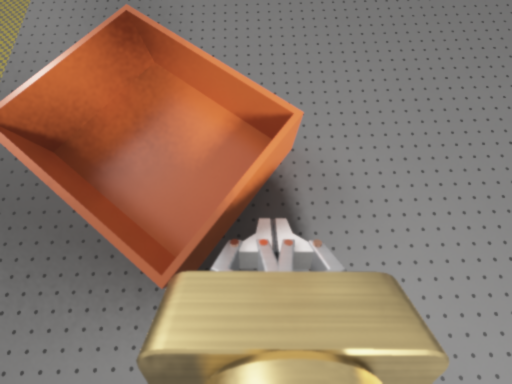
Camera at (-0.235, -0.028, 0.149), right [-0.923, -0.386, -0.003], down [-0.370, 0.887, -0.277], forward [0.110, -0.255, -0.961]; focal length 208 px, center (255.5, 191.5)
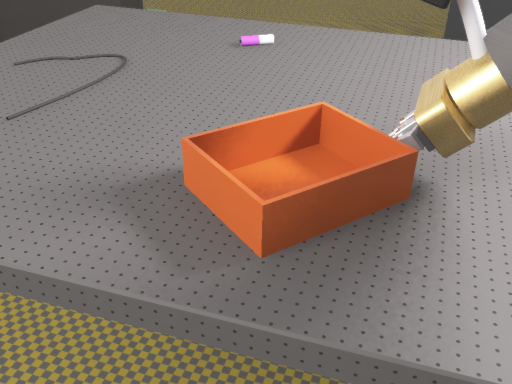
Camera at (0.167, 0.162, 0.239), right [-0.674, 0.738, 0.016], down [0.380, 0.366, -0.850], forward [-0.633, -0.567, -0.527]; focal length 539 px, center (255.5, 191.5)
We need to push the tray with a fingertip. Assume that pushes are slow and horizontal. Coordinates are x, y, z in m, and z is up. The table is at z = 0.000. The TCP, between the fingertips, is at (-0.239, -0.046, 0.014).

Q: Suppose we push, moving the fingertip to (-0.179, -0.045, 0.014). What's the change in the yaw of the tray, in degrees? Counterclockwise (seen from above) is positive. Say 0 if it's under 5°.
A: -17

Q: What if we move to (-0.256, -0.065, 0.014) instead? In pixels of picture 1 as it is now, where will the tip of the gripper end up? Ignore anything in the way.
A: (307, 209)

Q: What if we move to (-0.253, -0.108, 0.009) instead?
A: (320, 156)

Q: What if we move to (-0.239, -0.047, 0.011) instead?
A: (272, 226)
